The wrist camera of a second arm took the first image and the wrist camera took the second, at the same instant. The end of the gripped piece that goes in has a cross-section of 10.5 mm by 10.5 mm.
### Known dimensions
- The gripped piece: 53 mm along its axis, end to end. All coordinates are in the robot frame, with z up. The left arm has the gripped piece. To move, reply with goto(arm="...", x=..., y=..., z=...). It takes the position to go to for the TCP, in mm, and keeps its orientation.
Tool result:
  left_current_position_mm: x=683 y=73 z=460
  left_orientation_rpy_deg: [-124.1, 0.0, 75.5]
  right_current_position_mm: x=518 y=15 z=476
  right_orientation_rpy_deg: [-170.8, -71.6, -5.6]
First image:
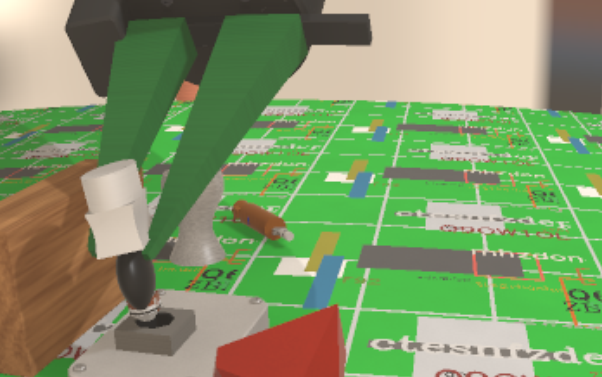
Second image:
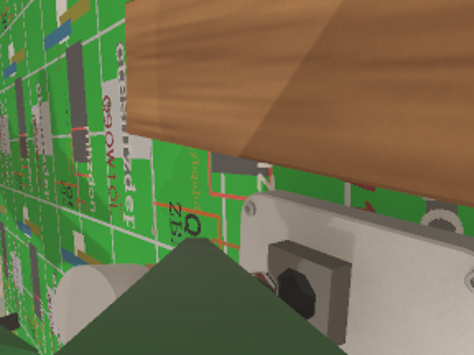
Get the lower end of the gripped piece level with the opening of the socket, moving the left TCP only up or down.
goto(arm="left", x=683, y=73, z=457)
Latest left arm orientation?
[-124.1, 0.0, 75.5]
